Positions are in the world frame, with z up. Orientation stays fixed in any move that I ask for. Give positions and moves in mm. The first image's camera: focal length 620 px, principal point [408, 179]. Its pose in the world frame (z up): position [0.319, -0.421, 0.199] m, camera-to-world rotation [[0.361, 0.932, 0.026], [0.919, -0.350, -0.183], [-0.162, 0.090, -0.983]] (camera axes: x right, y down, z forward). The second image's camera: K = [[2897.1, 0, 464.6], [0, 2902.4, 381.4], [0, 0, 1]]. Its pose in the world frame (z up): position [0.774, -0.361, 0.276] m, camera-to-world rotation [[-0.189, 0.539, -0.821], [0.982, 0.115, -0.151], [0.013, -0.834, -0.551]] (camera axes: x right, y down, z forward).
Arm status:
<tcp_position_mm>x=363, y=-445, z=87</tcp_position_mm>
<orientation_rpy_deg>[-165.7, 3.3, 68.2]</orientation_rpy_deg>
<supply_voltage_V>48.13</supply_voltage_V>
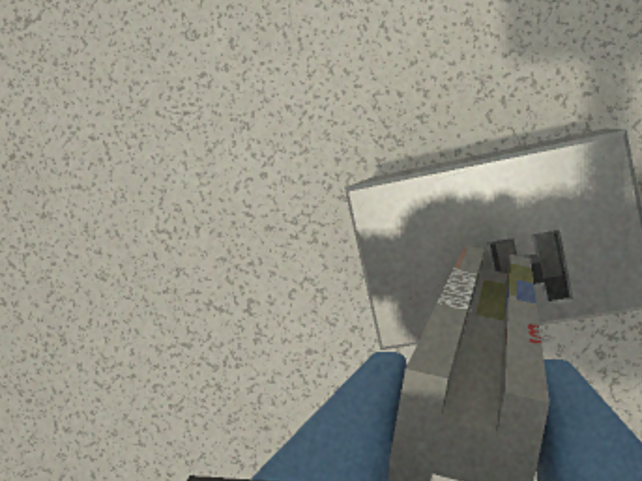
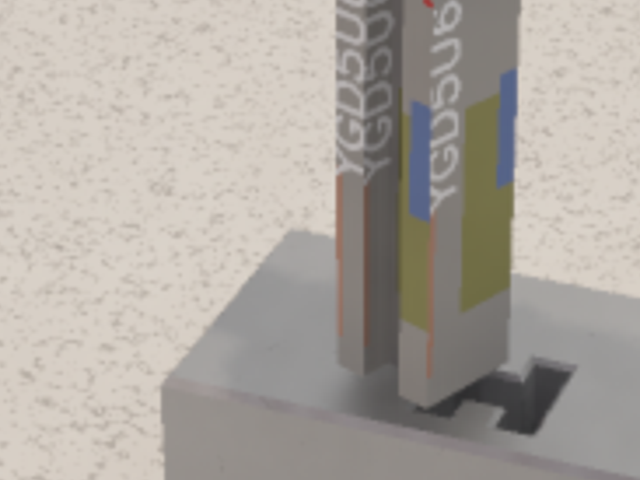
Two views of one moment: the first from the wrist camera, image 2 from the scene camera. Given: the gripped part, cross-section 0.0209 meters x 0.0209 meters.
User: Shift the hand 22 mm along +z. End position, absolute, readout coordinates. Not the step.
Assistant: x=363, y=-445, z=109
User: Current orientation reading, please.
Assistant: [-165.7, 3.3, 68.2]
